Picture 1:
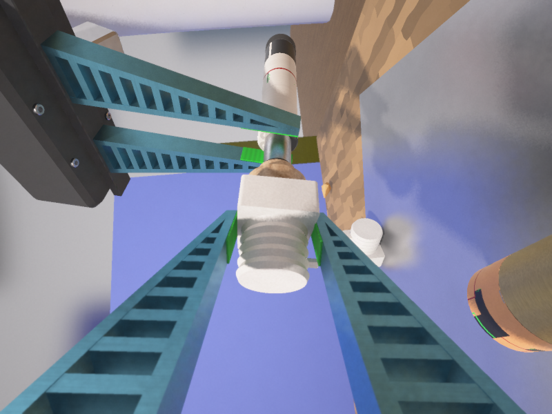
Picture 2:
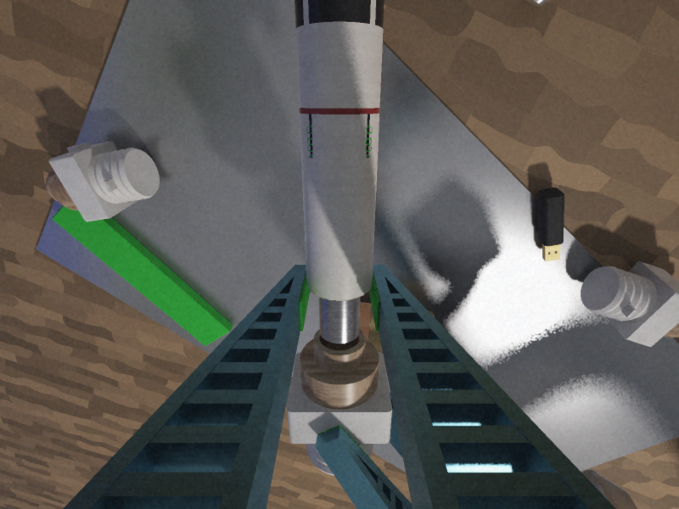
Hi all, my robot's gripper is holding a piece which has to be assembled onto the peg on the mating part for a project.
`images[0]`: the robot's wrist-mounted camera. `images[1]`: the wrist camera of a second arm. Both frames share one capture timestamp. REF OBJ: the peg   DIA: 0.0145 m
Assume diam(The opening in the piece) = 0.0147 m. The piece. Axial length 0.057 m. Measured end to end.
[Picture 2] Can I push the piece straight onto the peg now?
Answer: Yes. It's lined up and straight, so slide it straight on.
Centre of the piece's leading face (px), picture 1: (276, 172)
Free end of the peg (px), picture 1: (276, 167)
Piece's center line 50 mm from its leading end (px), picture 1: (273, 265)
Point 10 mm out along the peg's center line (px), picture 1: (276, 183)
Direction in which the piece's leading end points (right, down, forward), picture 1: [0.03, -0.82, 0.58]
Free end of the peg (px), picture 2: (339, 330)
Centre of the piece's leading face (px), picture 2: (339, 337)
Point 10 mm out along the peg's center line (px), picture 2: (339, 352)
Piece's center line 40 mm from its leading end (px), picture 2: (339, 417)
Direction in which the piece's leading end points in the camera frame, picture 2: [0.00, -0.92, -0.40]
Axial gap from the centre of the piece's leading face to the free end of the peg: 2.9 mm
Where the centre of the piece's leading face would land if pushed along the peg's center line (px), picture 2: (339, 330)
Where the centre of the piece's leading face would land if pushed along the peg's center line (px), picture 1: (276, 167)
